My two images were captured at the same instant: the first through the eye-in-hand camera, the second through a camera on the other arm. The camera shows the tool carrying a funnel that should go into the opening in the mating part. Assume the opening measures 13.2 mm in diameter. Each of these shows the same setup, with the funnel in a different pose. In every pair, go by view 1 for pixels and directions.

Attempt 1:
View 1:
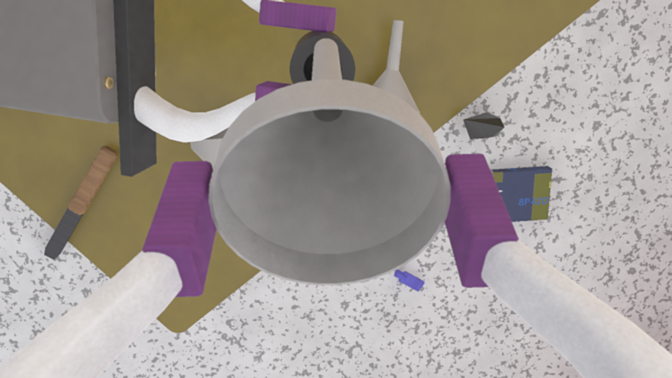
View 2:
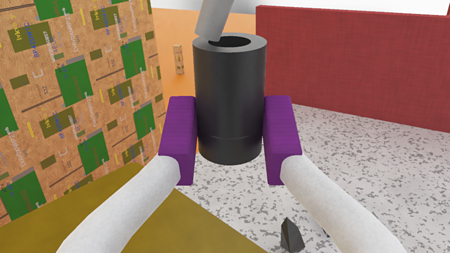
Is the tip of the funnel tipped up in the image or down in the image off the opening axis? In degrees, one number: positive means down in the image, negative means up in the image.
-20
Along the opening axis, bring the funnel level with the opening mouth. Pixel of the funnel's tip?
(325, 49)
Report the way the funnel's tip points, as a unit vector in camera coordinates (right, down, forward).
[-0.03, -0.65, 0.76]

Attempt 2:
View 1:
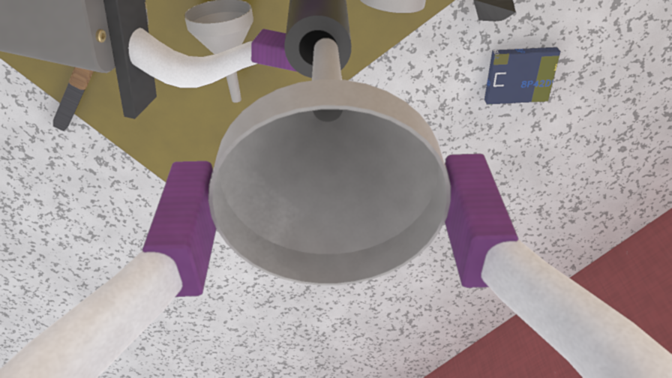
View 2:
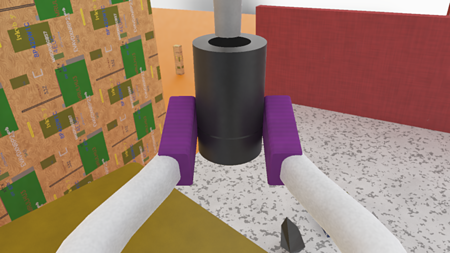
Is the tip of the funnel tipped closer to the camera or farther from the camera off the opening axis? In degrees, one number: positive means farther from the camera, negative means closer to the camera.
0
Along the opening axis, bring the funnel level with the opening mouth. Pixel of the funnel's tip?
(326, 47)
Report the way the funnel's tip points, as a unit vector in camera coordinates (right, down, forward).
[-0.03, -0.65, 0.76]

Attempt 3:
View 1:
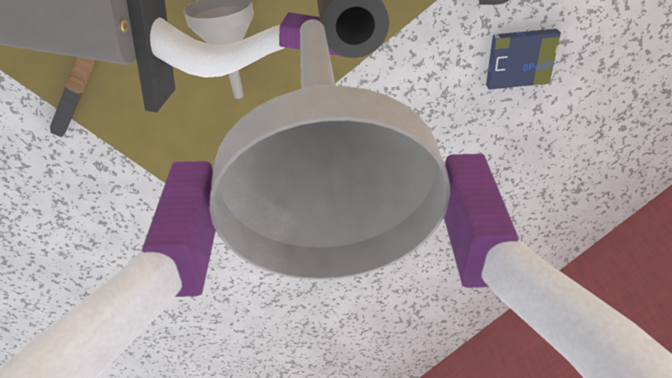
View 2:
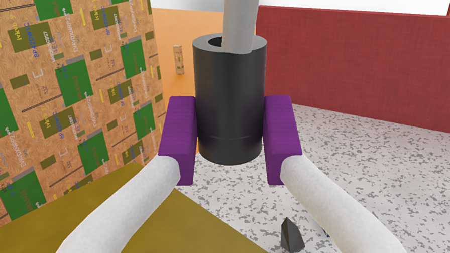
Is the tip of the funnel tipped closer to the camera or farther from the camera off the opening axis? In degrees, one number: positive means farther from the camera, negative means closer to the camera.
-6
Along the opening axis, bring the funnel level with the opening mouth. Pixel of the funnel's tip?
(312, 28)
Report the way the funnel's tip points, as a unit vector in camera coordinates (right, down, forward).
[-0.09, -0.72, 0.69]

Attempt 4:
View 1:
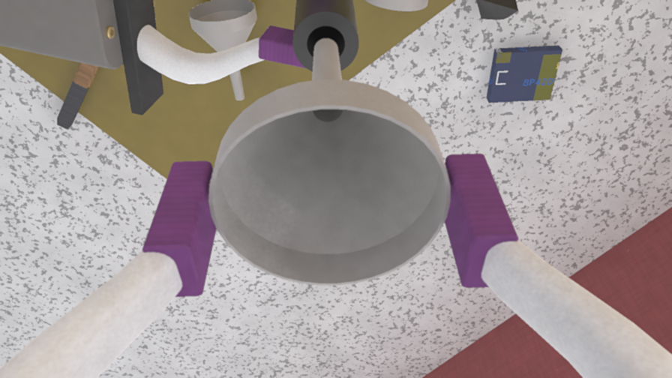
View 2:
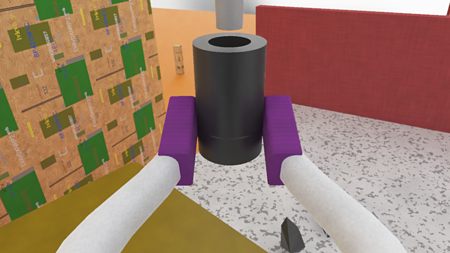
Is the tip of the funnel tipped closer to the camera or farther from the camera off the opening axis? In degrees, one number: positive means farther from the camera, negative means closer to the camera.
0
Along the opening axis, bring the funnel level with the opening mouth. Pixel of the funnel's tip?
(325, 44)
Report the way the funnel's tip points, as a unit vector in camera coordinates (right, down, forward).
[-0.03, -0.65, 0.76]

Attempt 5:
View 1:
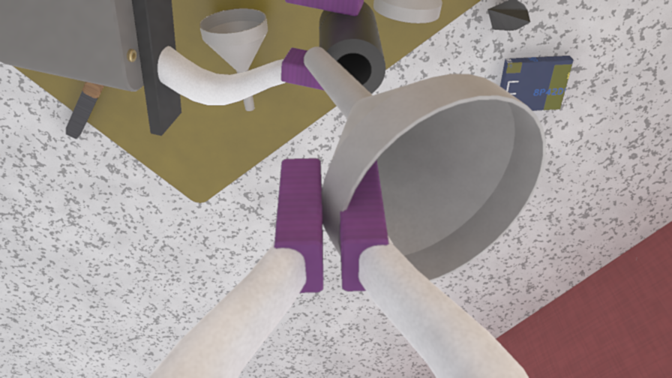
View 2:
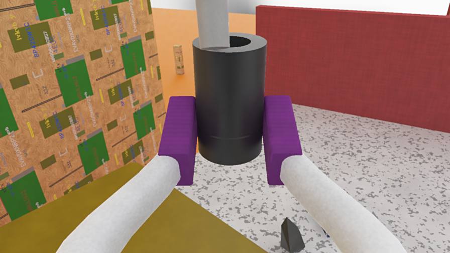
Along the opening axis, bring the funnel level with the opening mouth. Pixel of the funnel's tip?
(315, 56)
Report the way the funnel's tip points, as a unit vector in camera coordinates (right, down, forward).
[-0.40, -0.59, 0.70]
